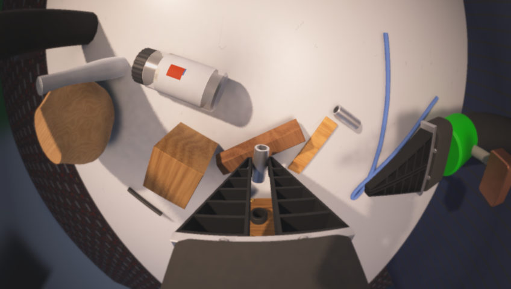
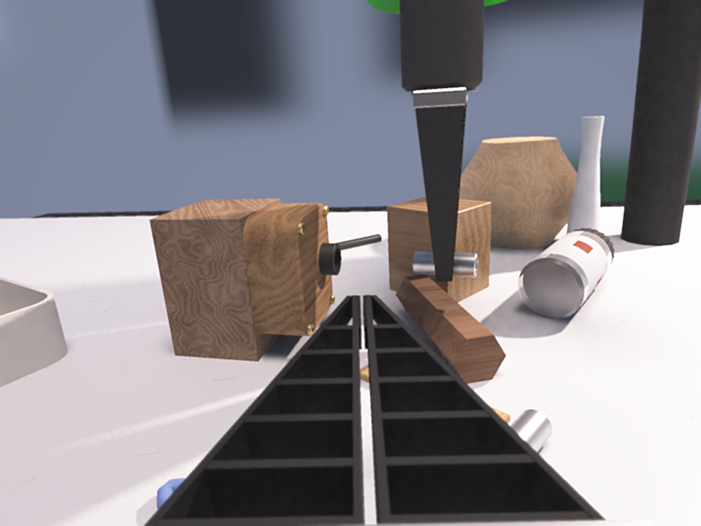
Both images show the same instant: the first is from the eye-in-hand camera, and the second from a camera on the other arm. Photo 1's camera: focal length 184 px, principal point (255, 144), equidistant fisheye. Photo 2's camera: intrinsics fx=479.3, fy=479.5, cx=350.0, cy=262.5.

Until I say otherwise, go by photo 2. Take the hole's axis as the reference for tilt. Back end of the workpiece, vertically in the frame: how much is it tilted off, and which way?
2°, down

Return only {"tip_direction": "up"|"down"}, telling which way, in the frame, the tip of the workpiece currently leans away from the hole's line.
{"tip_direction": "up"}

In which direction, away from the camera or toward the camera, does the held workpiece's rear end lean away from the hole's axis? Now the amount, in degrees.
toward, 7°

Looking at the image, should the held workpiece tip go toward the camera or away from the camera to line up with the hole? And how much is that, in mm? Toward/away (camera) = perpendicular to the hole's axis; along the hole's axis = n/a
0 mm
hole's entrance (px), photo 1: (258, 213)
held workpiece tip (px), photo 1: (257, 179)
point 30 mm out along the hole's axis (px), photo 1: (258, 190)
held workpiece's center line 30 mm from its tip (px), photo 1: (262, 148)
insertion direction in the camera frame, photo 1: [0.03, 0.90, 0.43]
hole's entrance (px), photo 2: (337, 259)
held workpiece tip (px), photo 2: (415, 262)
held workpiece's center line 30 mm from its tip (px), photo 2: (475, 265)
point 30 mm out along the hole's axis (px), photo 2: (392, 260)
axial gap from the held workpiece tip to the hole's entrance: 42 mm
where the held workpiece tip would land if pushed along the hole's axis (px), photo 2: (337, 260)
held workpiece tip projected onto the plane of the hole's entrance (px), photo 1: (258, 212)

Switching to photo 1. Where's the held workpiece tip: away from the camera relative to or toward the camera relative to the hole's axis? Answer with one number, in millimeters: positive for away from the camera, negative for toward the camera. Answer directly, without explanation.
1

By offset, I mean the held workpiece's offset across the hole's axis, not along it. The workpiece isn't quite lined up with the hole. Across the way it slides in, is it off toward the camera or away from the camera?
away

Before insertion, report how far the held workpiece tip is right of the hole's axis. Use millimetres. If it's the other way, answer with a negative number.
0
